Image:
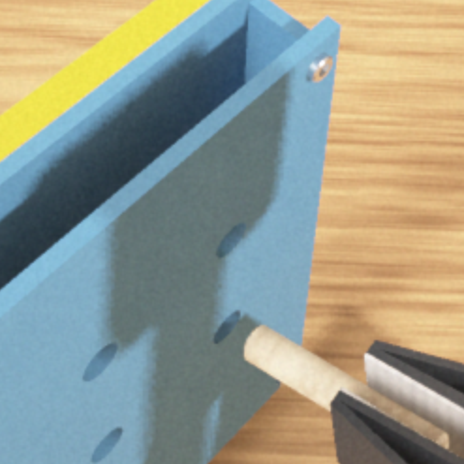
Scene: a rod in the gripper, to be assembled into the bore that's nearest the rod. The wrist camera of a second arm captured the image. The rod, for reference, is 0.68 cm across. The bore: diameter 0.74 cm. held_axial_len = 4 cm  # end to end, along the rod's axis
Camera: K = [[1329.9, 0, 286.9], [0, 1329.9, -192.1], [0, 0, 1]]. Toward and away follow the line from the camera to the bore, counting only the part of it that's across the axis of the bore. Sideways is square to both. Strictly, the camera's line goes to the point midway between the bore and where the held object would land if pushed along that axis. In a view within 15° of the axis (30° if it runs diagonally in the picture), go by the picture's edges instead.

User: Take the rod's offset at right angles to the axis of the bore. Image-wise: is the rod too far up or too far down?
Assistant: Too far up

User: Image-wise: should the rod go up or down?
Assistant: Down

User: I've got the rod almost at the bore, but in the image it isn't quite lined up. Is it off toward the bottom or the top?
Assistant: top

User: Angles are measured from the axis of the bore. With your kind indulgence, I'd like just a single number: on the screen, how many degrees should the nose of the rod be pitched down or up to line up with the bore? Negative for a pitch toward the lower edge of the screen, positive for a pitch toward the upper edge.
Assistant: +10°

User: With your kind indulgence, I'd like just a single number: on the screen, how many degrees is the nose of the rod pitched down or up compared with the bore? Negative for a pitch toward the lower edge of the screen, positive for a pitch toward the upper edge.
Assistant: -10°

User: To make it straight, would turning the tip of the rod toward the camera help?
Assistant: Yes

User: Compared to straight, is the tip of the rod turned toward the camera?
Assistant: No

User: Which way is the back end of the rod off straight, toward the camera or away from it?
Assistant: Toward the camera, by 8°.

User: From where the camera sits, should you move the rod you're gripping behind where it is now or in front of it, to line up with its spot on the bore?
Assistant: Behind

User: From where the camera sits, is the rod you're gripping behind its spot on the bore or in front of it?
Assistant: In front

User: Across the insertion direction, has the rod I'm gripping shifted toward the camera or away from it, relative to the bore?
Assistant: It has shifted toward the camera.
